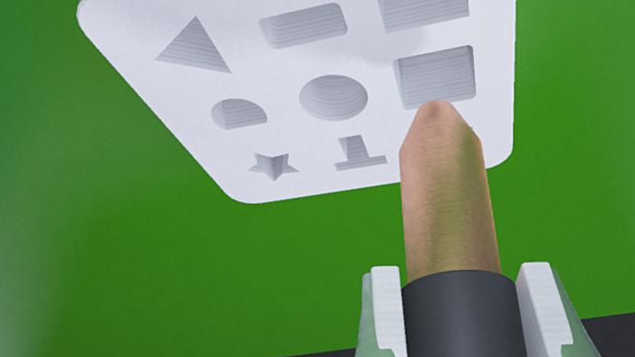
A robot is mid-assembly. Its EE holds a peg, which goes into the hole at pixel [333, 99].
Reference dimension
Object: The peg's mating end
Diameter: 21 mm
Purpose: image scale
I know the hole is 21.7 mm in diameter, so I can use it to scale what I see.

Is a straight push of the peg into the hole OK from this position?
Not yet. Move the peg 28.8 mm left and 17.1 mm away from the camera. Then push it straight in.
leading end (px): (435, 112)
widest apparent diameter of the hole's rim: 69 px
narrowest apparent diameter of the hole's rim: 47 px
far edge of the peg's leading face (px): (434, 124)
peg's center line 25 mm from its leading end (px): (444, 194)
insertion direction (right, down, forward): [-0.02, -0.90, 0.44]
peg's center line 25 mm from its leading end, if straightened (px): (444, 194)
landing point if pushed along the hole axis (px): (428, 50)
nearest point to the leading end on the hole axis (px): (334, 157)
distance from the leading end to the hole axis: 33.5 mm
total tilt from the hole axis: 0°
